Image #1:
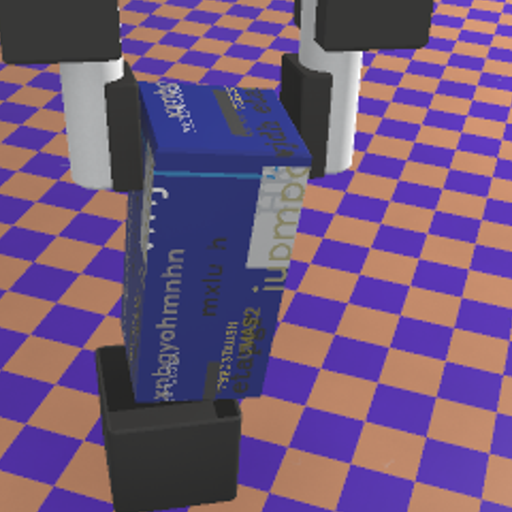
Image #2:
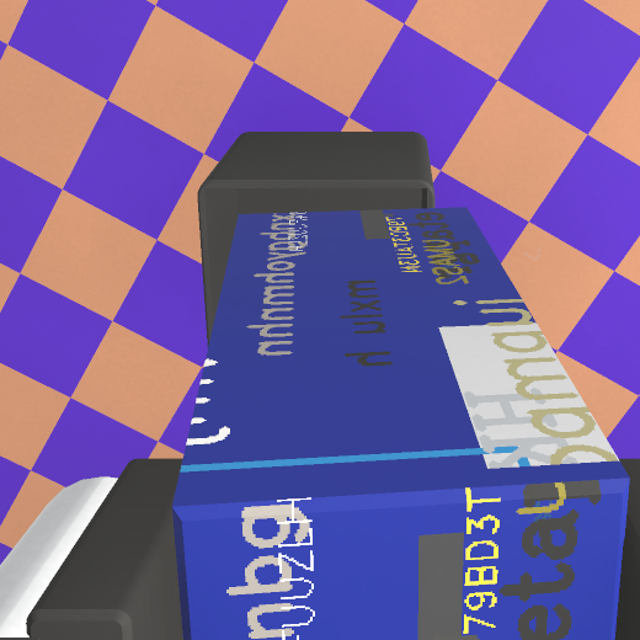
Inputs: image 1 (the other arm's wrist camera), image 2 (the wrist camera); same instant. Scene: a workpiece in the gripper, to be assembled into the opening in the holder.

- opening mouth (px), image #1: (165, 381)
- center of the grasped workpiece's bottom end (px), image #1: (188, 361)
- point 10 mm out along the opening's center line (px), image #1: (165, 354)
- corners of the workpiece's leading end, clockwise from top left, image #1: (123, 326), (232, 325), (257, 397), (137, 402)
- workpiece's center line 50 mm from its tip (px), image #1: (209, 199)
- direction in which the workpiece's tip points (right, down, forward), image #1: [-0.14, 0.71, 0.69]
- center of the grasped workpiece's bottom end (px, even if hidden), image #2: (355, 313)
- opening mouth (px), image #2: (318, 291)
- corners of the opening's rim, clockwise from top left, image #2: (204, 188), (427, 188), (424, 387), (217, 387)
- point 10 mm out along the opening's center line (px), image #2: (313, 316)
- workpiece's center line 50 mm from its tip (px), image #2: (383, 517)
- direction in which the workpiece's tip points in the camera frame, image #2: [-0.10, -0.28, 0.95]
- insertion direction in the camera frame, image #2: [0.00, -0.29, 0.96]
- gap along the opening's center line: 7 mm
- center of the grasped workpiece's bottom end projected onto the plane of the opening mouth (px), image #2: (357, 295)
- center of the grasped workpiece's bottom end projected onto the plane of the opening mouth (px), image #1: (188, 380)
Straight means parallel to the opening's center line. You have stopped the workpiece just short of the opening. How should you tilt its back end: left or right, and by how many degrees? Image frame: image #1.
Left, 5.8°
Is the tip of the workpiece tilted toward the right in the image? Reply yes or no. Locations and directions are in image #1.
no
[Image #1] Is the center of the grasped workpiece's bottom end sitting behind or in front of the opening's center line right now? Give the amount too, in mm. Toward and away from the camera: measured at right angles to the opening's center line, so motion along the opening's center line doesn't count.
0 mm
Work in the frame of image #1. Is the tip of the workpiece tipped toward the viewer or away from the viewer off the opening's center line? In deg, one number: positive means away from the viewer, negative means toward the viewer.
-1.1
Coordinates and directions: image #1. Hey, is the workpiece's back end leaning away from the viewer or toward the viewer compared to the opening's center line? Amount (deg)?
away, 1.1°
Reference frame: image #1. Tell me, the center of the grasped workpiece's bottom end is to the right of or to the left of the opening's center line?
right
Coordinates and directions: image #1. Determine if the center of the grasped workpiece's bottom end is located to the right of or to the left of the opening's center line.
right
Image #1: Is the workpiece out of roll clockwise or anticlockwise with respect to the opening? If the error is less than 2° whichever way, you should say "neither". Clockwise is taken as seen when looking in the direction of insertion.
neither
